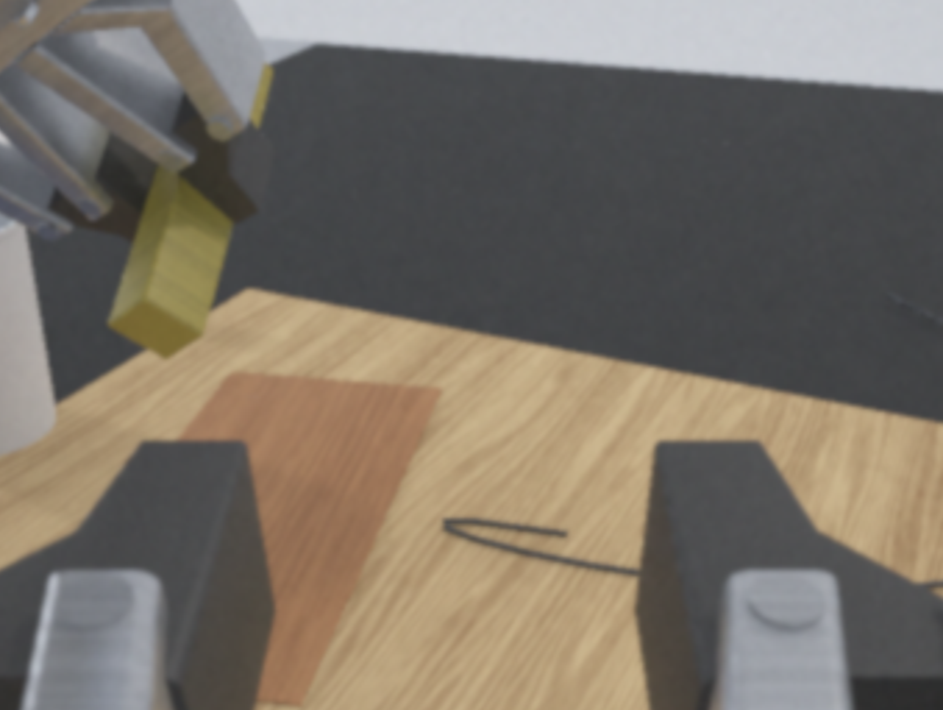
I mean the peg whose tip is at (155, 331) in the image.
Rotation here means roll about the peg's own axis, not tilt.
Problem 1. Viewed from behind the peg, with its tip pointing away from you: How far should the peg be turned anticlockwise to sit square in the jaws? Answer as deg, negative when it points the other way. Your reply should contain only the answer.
8
